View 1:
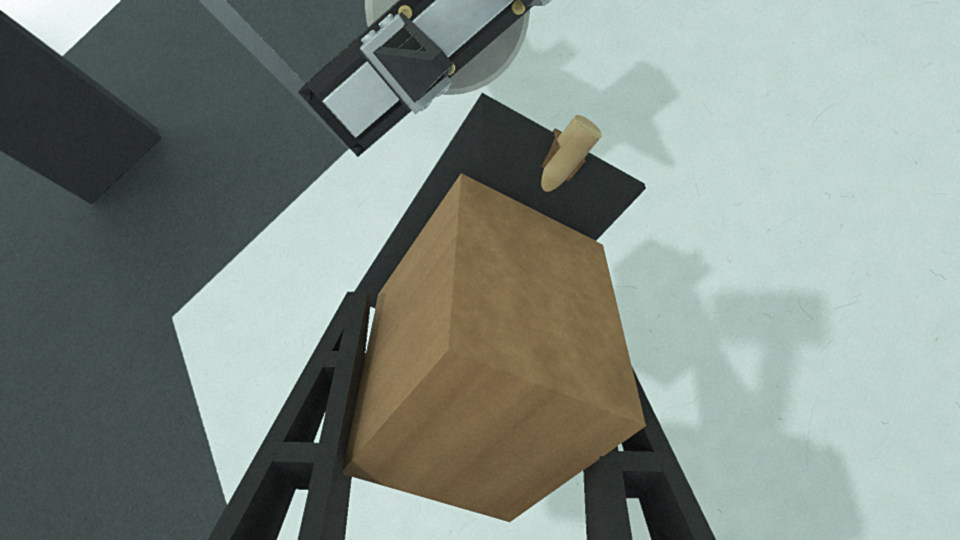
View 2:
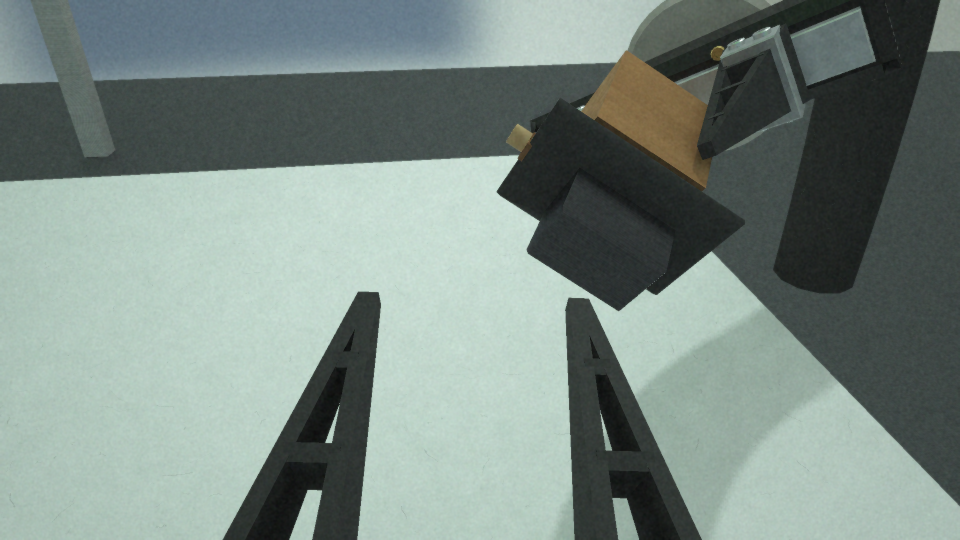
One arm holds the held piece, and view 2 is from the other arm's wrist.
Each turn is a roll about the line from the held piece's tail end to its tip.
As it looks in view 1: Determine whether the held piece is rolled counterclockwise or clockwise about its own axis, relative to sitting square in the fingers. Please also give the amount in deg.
clockwise, 29°
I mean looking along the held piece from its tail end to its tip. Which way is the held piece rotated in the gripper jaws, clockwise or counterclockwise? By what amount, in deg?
clockwise, 29°
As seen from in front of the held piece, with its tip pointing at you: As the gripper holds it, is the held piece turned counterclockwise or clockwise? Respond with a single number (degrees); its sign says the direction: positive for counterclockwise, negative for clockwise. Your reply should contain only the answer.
29
